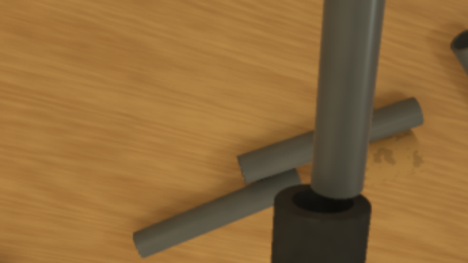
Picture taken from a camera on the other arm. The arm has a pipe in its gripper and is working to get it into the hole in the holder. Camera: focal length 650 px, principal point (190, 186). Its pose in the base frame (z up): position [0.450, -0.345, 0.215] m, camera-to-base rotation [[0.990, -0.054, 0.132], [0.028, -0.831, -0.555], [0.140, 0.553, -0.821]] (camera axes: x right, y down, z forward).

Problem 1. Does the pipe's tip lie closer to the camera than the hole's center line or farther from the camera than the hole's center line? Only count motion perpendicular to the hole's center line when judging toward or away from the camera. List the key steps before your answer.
Leading end at (336, 185), hole at (322, 200)
Gap along the axis ≈ 2.1 mm
Pushed straight in, it lands at (335, 193)
Its miss has a component of 8.0 px farther from the camera
Scale that way ≈ 1.75 px/mm
Offset = 8.0 / 1.75 = 4.6 mm
So: farther
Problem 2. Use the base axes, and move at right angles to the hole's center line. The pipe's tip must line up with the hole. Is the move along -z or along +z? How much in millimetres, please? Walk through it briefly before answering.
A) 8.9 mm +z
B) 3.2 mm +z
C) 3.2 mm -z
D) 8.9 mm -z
Move right ≈ -2.8 mm, along [0.93, 0.07, 0.36]
Move farther from the camera ≈ -4.6 mm, along [0.36, -0.19, -0.91]
z: -2.8 × 0.36 + -4.6 × -0.91 = 3.2 mm
So: B
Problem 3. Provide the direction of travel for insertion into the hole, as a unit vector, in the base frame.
[0.00, -0.98, 0.20]
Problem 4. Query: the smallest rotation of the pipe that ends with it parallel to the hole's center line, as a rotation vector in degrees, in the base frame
[-7, -1, -3]
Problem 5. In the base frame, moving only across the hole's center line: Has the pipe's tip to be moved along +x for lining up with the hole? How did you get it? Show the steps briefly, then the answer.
Move right ≈ -2.8 mm, along [0.93, 0.07, 0.36]
Move farther from the camera ≈ -4.6 mm, along [0.36, -0.19, -0.91]
x: -2.8 × 0.93 + -4.6 × 0.36 = -4.3 mm
So: no
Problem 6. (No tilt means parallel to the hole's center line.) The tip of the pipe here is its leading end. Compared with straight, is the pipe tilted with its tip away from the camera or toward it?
It's tilted with its tip away from the camera.
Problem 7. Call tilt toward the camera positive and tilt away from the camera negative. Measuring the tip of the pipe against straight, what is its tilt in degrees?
-8°
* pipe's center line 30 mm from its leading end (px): (349, 54)
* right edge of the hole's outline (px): (353, 203)
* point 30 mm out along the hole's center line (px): (334, 63)
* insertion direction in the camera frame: [0.00, 0.92, 0.38]
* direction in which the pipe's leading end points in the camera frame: [0.03, 0.87, 0.50]
